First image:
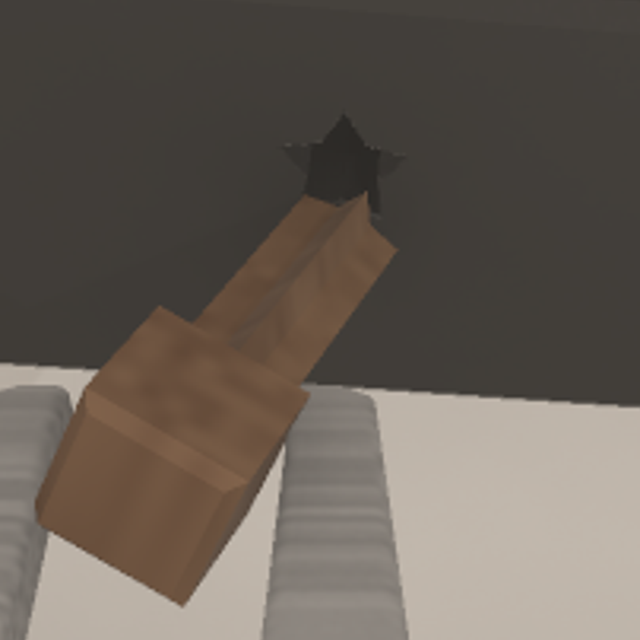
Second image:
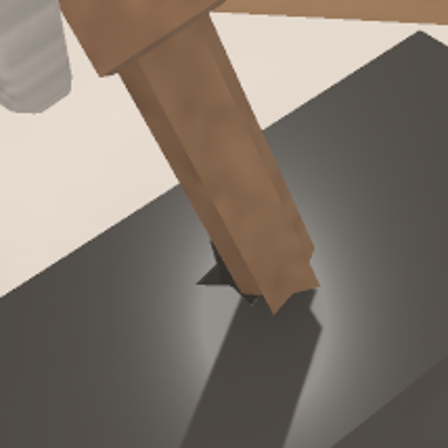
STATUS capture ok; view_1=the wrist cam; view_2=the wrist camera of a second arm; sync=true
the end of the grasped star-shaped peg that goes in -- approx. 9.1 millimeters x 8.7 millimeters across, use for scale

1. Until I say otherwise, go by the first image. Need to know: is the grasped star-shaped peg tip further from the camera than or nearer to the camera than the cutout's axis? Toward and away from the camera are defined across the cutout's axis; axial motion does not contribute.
Further

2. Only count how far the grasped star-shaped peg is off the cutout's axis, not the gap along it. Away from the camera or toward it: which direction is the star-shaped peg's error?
Away from the camera.

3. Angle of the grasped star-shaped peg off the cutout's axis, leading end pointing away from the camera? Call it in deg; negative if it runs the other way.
11

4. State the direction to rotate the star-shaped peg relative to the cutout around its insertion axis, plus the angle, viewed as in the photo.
counterclockwise, 21°

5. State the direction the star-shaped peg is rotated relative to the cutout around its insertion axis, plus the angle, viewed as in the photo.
clockwise, 21°
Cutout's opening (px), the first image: [342, 170]
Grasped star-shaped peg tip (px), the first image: [344, 235]
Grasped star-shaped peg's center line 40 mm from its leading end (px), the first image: [161, 468]
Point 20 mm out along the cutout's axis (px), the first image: [325, 322]
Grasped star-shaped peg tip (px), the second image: [283, 278]
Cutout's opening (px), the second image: [245, 266]
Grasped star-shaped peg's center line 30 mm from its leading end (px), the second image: [153, 21]
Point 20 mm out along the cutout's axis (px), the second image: [231, 97]
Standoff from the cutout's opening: 1.7 mm
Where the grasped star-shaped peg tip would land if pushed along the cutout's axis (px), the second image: [283, 290]
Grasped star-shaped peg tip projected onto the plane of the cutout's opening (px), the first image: [345, 224]

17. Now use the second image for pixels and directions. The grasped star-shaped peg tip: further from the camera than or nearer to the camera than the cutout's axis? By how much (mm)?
Nearer, 3.9 mm
